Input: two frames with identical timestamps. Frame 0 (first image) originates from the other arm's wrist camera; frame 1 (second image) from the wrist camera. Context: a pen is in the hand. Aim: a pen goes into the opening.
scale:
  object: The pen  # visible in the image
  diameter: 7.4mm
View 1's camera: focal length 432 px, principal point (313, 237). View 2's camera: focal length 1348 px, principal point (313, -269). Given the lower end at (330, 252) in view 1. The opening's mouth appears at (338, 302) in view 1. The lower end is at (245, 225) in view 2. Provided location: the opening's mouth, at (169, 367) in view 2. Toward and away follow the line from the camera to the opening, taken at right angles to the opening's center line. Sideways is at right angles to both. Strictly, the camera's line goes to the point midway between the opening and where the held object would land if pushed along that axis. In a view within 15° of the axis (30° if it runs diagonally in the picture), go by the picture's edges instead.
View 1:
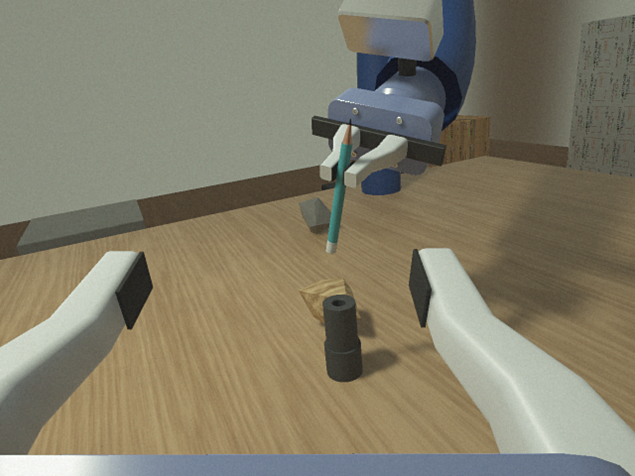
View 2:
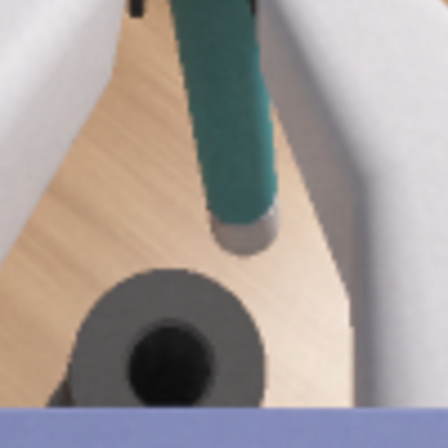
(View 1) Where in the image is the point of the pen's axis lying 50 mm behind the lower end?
(340, 187)

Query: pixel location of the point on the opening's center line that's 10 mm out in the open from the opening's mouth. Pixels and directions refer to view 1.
(337, 290)

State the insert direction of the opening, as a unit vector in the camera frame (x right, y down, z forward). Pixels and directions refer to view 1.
[0.10, 0.93, 0.35]

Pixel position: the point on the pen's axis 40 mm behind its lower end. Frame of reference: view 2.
(220, 36)

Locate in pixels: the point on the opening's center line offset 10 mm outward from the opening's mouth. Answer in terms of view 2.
(181, 340)

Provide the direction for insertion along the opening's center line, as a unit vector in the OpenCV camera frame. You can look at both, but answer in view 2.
[-0.21, 0.66, 0.72]

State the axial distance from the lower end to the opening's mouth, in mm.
41 mm

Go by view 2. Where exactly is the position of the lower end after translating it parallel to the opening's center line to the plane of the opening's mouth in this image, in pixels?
(187, 356)

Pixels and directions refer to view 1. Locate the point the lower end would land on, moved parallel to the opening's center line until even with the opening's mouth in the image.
(335, 302)

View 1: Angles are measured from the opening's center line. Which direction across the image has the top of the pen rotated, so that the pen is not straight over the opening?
Right

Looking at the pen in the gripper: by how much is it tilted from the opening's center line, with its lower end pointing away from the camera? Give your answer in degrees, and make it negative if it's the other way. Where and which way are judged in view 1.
5.7

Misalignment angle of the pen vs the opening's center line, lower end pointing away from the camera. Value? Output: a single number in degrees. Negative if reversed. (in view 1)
5.7
